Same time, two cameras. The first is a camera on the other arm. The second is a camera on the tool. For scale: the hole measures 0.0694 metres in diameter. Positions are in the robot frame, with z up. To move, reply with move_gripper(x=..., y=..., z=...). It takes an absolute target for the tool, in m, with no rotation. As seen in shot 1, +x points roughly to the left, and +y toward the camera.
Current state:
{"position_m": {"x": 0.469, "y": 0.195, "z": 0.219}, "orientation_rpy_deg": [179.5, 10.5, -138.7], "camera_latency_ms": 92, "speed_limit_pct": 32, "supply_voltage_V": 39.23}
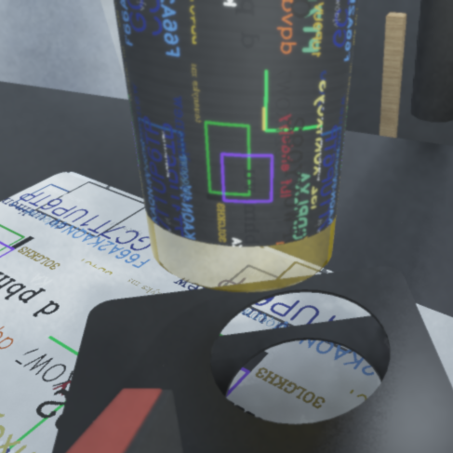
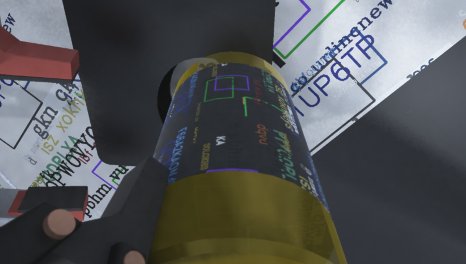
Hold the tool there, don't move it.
move_gripper(x=0.469, y=0.195, z=0.219)
